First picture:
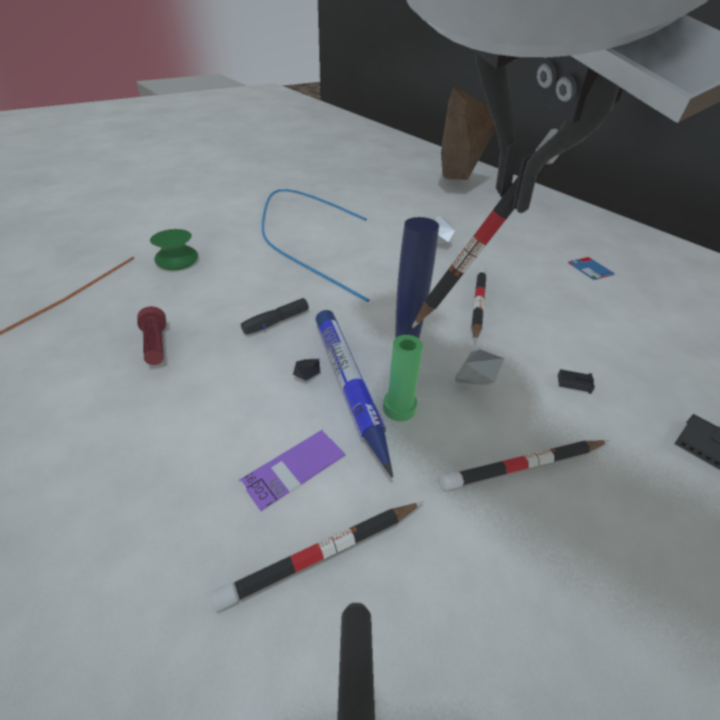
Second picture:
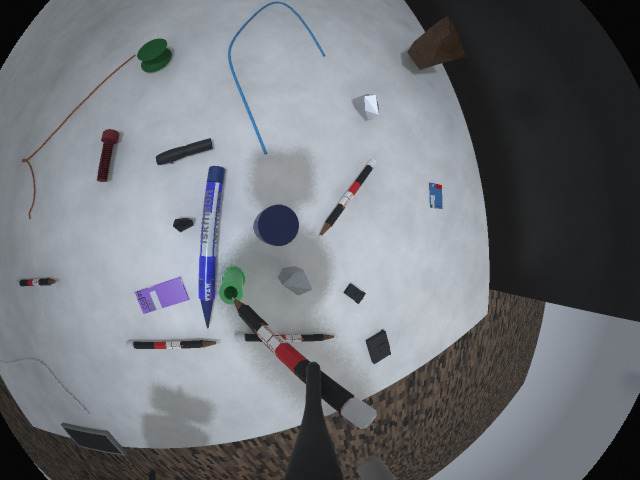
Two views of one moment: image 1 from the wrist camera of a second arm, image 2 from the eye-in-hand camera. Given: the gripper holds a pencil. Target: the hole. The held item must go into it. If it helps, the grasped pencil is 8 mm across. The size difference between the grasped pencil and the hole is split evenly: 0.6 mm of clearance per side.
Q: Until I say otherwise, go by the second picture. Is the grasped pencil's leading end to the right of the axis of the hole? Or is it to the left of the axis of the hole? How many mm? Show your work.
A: Leading end at (232,297), hole at (230,293)
Gap along the axis ≈ 11.0 mm
Pushed straight in, it lands at (233,293)
Its miss has a component of 2.4 px to the right
Scale that way ≈ 1.5 px/mm
Offset = 2.4 / 1.5 = 1.6 mm
So: right, 1.6 mm
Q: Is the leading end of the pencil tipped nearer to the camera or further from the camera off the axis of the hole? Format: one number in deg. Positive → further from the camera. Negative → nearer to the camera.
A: -5
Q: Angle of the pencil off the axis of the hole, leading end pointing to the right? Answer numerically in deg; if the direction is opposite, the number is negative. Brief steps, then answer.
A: Leading end at (232,297)
50 mm back along its center line: (276,343)
If it were straight, that would be at (228,334)
The difference has a component of 50.7 px to the right
At about 2.36 px/mm, that's 50.7 / 2.36 = 21.5 mm
Its tail end leans asin(21.5 / 50) = 25° that way, so its leading end points to the left
So: -25
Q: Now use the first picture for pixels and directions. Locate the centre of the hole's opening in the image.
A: (407,344)
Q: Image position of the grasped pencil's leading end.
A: (412,327)
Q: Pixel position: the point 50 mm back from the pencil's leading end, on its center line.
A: (473,248)
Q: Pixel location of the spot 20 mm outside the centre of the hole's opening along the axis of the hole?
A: (412,313)
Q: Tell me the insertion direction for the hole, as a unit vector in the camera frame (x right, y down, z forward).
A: [-0.03, 0.74, 0.67]
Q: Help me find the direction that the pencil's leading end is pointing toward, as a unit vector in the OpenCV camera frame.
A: [-0.46, 0.65, 0.60]
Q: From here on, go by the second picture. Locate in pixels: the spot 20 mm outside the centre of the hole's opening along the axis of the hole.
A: (229,302)
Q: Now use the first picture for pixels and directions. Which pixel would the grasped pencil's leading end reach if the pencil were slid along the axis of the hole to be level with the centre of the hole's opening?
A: (410,343)
